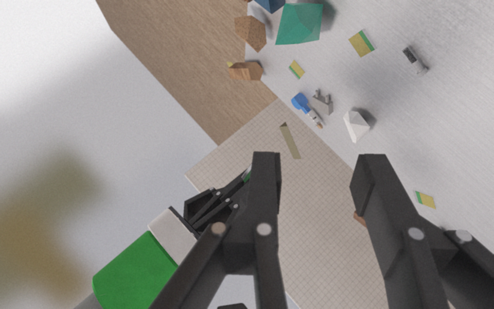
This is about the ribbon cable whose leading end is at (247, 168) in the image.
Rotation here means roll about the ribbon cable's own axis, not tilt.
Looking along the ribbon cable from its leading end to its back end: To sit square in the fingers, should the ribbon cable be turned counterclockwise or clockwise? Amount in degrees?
14.6° clockwise
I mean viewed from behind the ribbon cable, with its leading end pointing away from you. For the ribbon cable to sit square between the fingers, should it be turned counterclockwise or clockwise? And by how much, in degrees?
14.6° counterclockwise
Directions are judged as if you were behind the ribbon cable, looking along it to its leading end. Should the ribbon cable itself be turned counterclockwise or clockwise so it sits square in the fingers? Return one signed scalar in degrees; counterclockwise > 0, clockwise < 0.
14.6
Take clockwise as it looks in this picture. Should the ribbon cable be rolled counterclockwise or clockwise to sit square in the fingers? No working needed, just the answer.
Clockwise
